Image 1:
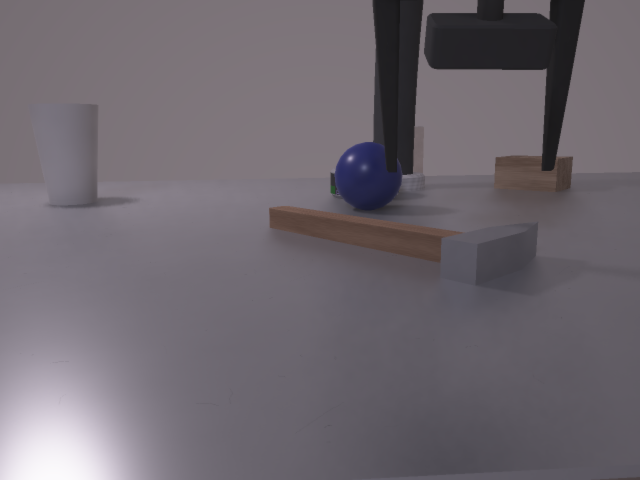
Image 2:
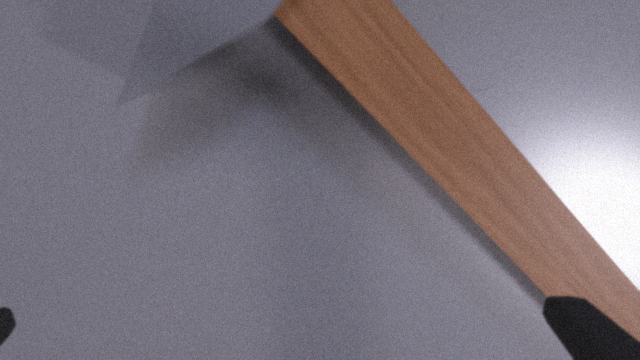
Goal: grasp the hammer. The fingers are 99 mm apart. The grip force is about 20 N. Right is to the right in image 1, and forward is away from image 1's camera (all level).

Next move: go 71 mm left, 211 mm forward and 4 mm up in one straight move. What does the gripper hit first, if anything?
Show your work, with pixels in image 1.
Path of the gripper's tip: (468, 171) to (349, 154)
Height above the table: 52 mm to 56 mm
Nothing is in the way.
Answer: Nothing
